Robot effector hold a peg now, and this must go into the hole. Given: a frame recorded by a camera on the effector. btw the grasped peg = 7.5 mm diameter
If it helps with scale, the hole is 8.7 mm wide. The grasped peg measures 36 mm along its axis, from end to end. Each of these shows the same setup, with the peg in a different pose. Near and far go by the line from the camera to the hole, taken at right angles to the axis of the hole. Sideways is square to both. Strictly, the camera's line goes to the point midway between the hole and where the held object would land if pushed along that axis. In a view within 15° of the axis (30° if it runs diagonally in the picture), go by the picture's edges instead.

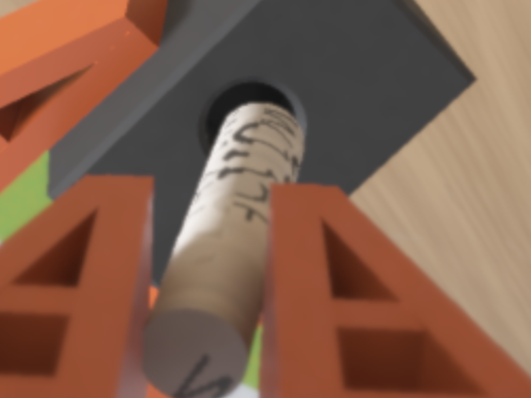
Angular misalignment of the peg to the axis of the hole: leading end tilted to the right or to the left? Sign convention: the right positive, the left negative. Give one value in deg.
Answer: +14
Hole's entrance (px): (252, 128)
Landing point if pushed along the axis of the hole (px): (252, 114)

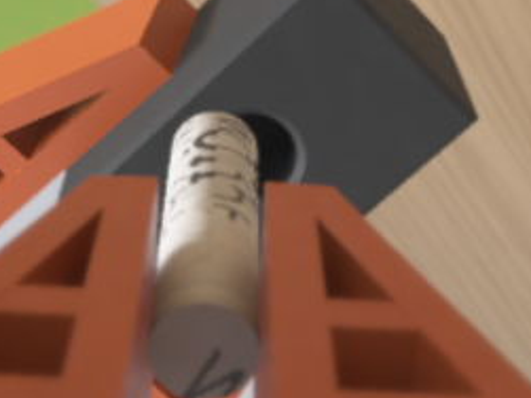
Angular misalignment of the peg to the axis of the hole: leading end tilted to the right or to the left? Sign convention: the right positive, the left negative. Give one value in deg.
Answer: 0
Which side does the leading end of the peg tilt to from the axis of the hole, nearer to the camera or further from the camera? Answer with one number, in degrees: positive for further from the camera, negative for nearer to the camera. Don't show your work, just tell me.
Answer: 0
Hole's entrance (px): (251, 159)
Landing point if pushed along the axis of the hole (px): (216, 120)

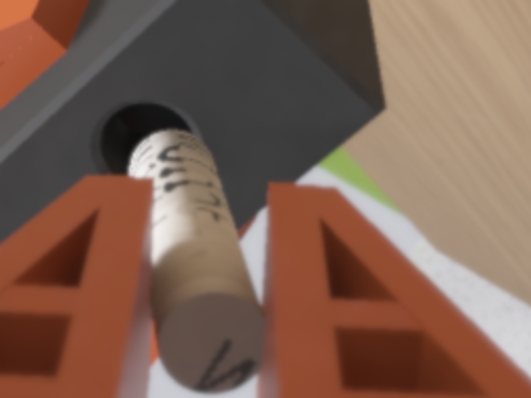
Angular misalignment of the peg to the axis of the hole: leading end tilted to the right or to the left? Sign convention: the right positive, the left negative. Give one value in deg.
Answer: -6
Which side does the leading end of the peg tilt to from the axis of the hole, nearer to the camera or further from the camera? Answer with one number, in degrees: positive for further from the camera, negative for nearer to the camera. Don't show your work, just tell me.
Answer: +12
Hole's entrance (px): (146, 149)
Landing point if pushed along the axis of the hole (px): (173, 158)

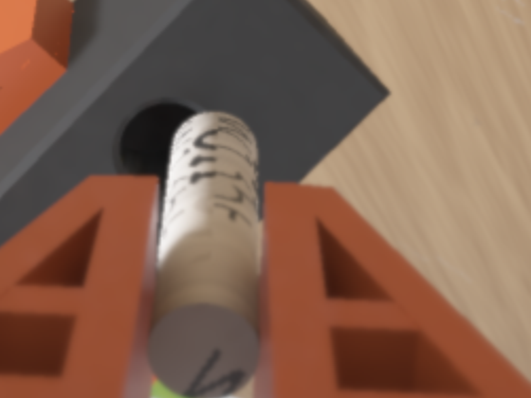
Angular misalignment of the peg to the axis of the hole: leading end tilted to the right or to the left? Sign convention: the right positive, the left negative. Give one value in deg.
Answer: +11
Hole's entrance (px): (167, 150)
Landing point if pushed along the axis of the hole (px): (205, 133)

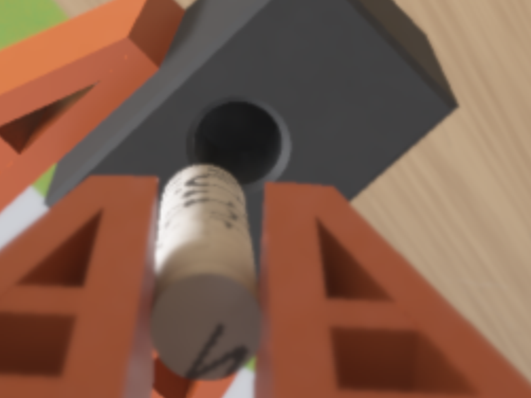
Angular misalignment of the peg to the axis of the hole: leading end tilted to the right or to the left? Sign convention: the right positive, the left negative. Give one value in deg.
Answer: -1
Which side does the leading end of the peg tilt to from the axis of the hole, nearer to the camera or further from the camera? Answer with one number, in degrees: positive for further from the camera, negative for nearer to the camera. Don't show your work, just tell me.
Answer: +9
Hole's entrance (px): (238, 146)
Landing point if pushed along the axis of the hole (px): (206, 160)

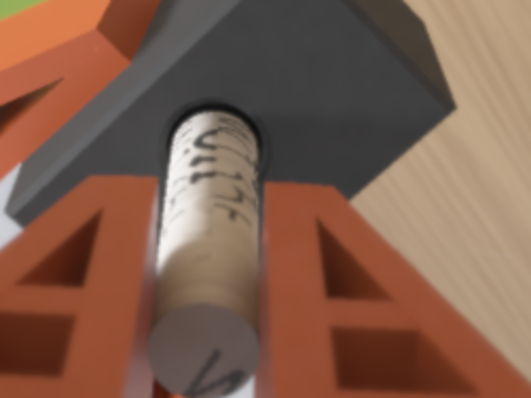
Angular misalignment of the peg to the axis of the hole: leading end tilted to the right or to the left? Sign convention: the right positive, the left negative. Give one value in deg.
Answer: 0
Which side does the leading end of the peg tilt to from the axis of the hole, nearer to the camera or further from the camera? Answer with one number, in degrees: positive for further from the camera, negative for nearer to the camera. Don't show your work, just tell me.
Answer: 0
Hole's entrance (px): (214, 151)
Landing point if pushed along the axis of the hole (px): (214, 151)

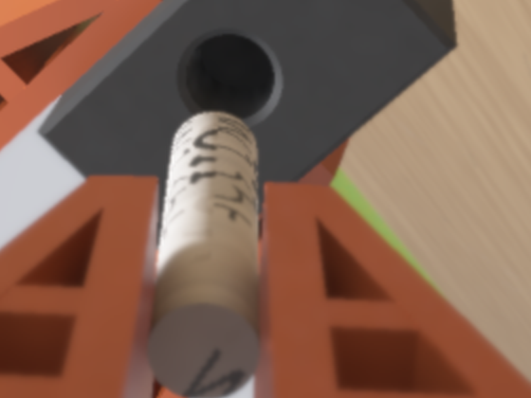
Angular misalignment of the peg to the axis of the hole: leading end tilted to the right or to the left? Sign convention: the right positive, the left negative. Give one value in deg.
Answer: -6
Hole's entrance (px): (229, 80)
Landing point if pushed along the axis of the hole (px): (230, 107)
